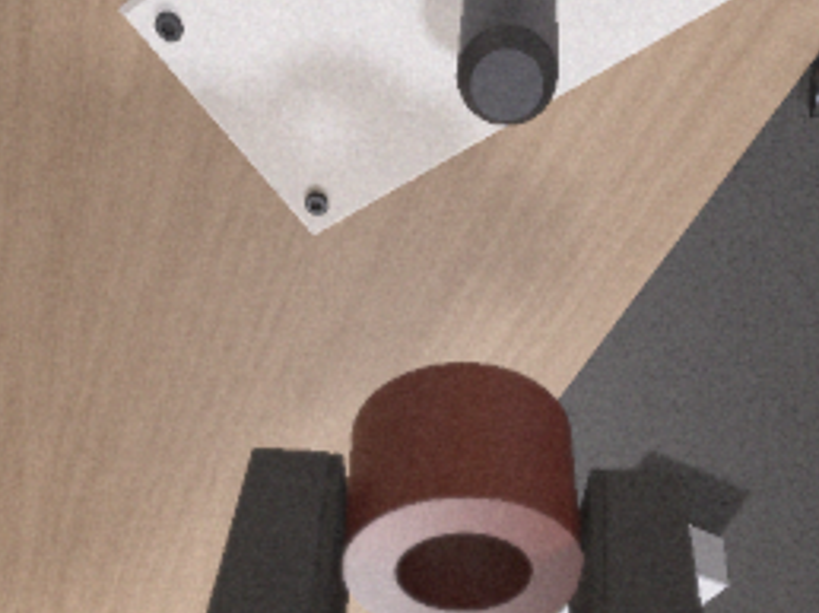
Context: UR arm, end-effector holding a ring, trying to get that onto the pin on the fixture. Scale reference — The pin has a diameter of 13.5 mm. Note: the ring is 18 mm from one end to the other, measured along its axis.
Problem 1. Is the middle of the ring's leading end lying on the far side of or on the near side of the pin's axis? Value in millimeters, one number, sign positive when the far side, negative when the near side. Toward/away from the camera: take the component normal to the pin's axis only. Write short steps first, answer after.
Leading end at [461, 442], pin at [506, 85]
Gap along the axis ≈ 53.9 mm
Pushed straight on, it lands at [478, 151]
Its miss has a component of 67.2 px to the far side
Scale that way ≈ 7.12 px/mm
Offset = 67.2 / 7.12 = 9.4 mm
=> 9.4

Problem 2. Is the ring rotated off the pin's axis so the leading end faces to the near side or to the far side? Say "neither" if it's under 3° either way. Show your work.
Leading end at [461, 442]
10 mm back along its center line: [462, 514]
If it were straight, that would be at [457, 514]
The difference has a component of 0.1 px to the far side
At about 5.96 px/mm, that's 0.1 / 5.96 = 0.0 mm
Its back end leans asin(0.0 / 10) = 0° that way
=> neither

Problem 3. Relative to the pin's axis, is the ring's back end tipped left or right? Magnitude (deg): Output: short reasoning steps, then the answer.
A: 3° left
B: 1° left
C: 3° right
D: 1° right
Leading end at [461, 442]
10 mm back along its center line: [462, 514]
If it were straight, that would be at [457, 514]
The difference has a component of 5.4 px right
At about 9.52 px/mm, that's 5.4 / 9.52 = 0.6 mm
Its back end leans asin(0.6 / 10) = 3° that way, so its leading end points left
=> C

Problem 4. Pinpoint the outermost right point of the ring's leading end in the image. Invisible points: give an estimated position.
[570, 443]

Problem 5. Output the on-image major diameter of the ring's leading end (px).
220 px

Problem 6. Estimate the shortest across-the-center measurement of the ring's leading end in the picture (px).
150 px

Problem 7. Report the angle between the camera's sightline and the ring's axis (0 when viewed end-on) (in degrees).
48°
